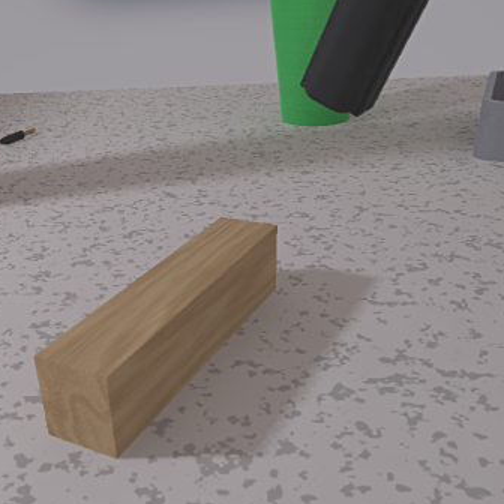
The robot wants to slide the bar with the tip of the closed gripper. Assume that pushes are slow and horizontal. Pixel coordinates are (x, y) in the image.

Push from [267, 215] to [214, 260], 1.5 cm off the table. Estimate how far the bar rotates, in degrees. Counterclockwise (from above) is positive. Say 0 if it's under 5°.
0
